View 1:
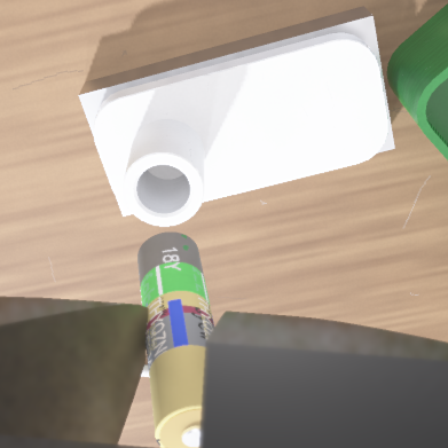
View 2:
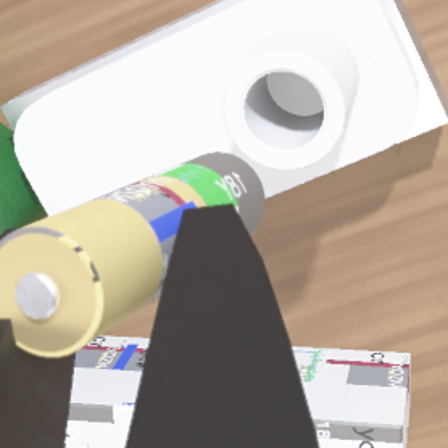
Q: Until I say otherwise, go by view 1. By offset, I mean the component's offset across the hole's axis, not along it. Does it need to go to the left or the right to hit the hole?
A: left
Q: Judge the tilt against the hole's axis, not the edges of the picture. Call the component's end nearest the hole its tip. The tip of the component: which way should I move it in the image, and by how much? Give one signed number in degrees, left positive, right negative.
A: -9°
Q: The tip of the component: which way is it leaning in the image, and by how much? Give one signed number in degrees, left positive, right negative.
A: 9°
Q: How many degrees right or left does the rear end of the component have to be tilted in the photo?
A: 9° left.
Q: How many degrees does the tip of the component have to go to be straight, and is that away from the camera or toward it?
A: 9°, away from the camera
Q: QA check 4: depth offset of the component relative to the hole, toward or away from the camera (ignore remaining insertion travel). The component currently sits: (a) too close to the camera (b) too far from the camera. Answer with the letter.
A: a
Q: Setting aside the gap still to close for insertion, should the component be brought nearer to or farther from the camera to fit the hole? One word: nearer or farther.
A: farther
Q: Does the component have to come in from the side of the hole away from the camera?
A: No
